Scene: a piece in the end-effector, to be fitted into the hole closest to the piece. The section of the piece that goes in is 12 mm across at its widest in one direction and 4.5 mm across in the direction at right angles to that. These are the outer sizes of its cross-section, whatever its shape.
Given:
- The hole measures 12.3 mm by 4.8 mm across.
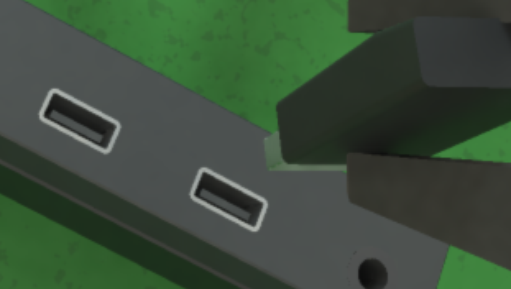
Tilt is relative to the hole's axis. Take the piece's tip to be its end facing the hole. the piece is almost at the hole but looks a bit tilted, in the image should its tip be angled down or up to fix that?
its tip should be angled up.

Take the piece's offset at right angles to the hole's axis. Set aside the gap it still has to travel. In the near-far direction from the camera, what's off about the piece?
It's too near the camera.

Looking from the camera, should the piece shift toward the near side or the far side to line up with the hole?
Far side

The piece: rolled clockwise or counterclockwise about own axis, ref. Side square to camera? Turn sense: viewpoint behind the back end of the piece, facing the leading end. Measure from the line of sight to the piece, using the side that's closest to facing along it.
Clockwise

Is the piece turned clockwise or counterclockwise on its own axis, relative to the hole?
Counterclockwise

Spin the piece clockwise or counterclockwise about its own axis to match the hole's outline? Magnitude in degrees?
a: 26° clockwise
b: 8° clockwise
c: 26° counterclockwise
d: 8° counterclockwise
a

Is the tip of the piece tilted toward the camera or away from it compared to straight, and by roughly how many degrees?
Away from the camera, 3°

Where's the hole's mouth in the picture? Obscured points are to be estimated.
(228, 199)

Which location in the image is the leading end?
(305, 155)

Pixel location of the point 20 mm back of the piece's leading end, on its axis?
(374, 116)

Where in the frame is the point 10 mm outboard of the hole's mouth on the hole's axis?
(255, 192)

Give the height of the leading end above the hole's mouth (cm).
3.57

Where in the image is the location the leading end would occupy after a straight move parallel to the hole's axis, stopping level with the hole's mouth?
(201, 187)
